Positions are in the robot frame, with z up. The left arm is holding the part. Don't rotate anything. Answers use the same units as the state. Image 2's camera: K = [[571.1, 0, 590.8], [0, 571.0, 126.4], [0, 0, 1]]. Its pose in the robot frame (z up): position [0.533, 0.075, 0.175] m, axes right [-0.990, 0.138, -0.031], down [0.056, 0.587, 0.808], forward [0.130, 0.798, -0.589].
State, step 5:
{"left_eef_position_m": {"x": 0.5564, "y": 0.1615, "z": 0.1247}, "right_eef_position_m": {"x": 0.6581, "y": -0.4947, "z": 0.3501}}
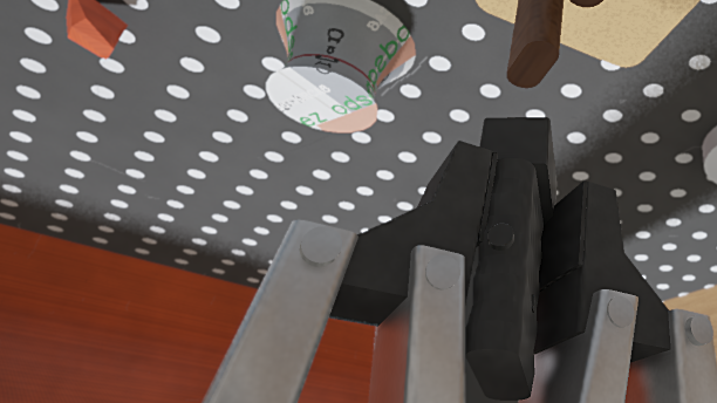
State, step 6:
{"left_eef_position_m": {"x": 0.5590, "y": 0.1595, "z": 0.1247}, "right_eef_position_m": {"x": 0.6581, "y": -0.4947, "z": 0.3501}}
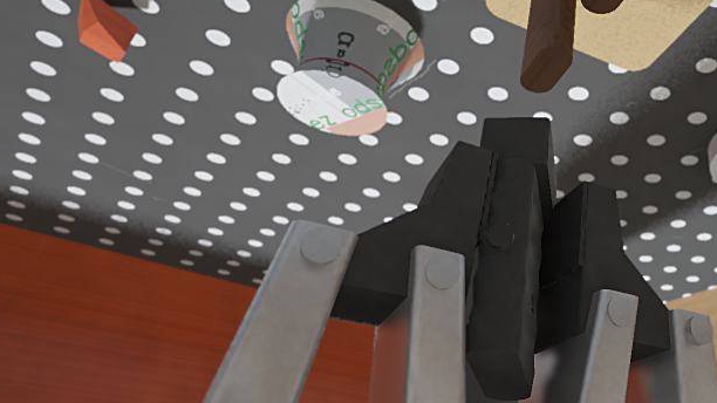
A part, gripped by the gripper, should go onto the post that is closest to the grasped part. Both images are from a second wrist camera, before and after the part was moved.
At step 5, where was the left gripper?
{"x": 0.5564, "y": 0.1615, "z": 0.1247}
